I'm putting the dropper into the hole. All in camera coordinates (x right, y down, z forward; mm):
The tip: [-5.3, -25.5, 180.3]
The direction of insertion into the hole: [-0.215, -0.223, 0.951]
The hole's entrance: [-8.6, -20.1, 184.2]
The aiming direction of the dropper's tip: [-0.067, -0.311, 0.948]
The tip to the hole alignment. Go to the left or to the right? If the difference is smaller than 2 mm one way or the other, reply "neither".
Left

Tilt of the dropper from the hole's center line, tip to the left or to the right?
Right

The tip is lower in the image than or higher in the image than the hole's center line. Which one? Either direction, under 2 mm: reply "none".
Higher

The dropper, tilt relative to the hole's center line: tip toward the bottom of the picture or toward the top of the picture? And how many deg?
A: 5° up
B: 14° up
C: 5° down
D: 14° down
A
